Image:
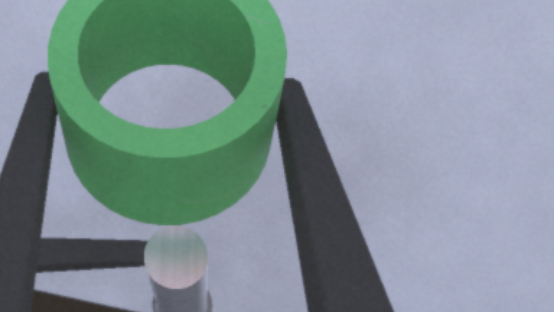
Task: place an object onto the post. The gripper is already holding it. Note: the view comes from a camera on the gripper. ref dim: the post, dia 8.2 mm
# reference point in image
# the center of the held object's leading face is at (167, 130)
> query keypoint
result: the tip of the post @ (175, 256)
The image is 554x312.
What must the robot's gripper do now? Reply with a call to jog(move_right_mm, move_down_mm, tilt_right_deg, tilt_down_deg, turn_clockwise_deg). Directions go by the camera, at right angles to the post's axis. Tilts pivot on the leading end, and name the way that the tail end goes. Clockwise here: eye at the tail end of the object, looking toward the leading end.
jog(0.3, 14.5, -2, 8, 0)
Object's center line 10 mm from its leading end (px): (166, 91)
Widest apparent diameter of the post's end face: 64 px
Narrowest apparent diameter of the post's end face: 63 px
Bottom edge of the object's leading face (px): (170, 226)
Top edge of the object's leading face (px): (163, 43)
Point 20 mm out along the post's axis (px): (170, 219)
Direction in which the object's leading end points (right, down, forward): [0.09, 0.48, 0.87]
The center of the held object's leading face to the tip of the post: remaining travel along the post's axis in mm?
Unclear when looking along the axis: probably 0 to 13 mm. A look from the side would help.
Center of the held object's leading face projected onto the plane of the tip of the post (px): (169, 149)
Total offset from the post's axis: 14.5 mm
